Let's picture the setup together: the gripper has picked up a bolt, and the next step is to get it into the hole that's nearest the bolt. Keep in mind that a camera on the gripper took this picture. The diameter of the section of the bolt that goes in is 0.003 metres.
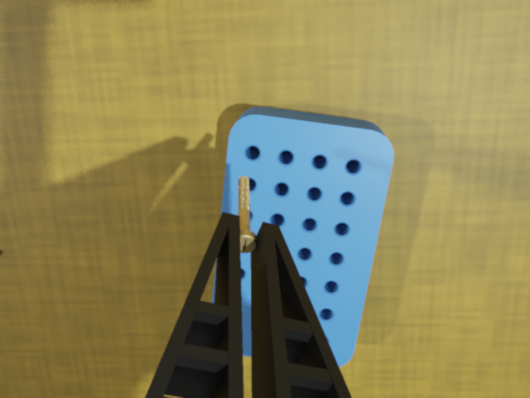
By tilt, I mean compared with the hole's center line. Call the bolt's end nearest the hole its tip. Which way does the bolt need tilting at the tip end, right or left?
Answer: Right
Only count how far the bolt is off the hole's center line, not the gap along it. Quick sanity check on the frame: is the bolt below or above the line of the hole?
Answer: Below
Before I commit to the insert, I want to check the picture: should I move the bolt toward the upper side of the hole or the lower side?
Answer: Move it toward the upper side in the picture.
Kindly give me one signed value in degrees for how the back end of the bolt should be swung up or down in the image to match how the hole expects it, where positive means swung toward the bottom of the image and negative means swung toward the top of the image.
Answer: -20°
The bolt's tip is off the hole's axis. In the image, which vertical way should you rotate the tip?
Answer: Down
